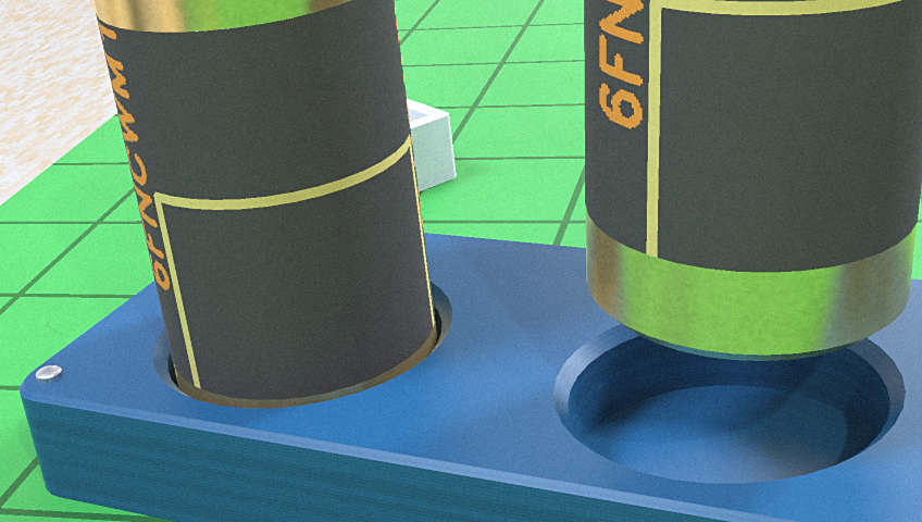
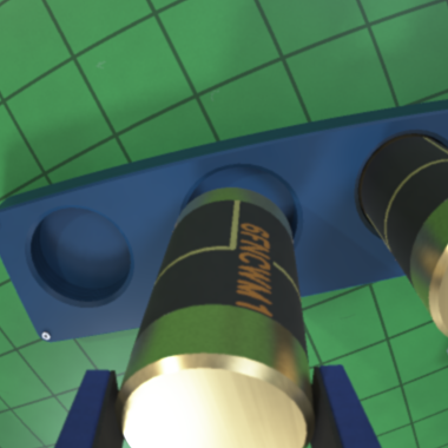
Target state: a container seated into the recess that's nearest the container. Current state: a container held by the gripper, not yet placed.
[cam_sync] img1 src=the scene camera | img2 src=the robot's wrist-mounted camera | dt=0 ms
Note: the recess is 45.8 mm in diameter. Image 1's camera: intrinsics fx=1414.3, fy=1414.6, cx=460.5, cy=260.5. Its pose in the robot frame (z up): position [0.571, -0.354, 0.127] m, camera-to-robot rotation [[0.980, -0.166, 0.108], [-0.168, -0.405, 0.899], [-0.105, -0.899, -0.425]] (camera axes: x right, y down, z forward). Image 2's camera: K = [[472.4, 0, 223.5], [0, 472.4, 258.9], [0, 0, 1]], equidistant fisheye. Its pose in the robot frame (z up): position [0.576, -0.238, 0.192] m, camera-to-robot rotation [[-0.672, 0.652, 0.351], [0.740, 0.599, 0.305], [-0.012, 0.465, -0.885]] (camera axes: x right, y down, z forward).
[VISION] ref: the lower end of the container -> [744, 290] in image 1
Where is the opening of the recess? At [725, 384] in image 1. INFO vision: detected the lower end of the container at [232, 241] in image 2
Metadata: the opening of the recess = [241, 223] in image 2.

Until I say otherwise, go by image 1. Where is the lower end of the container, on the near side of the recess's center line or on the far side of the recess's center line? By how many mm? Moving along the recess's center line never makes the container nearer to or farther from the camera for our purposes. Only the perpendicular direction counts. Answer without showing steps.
Near side, 2 mm

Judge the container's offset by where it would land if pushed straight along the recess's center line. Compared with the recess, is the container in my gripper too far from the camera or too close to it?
It's too close to the camera.

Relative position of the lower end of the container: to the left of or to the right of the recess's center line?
Right

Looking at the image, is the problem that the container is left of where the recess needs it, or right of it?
It's right of it.
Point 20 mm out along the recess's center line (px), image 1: [721, 260]
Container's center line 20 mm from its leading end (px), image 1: [750, 154]
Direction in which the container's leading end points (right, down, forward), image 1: [0.04, 0.90, 0.43]
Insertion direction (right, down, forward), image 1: [0.11, 0.90, 0.42]
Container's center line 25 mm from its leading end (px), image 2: [229, 277]
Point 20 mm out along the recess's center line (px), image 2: [242, 245]
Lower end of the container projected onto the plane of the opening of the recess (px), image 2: [232, 223]
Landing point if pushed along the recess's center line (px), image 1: [746, 390]
